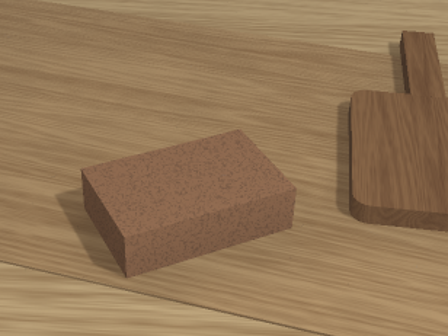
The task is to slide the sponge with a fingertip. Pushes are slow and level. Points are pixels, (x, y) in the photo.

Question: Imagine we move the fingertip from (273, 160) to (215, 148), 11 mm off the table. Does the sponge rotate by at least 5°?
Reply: Yes.
